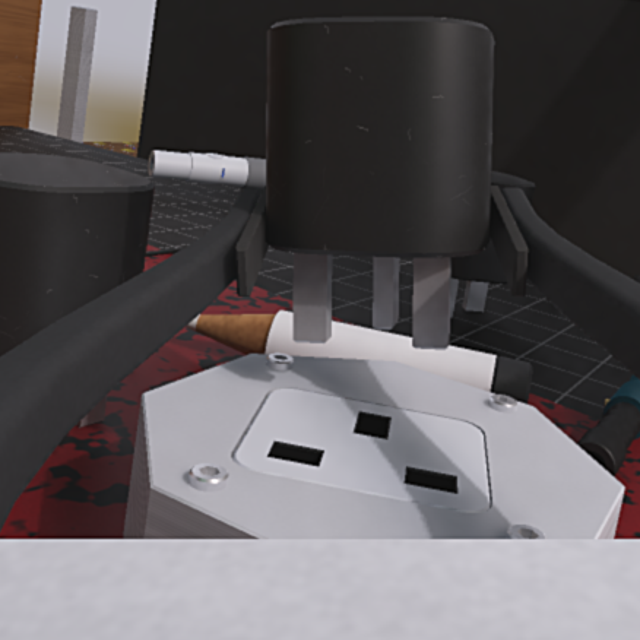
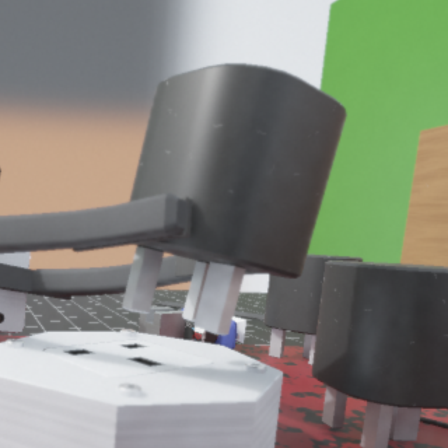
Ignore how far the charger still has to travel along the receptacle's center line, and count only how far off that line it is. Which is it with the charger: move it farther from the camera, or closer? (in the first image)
Move it closer to the camera, 20.8 mm.
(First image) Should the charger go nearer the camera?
Yes
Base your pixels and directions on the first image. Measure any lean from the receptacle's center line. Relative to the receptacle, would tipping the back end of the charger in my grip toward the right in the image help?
Yes
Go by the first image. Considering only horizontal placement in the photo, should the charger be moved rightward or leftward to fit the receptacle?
It should be moved rightward.
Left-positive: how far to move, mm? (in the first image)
-1.5 mm
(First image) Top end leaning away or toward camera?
away
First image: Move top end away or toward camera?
toward
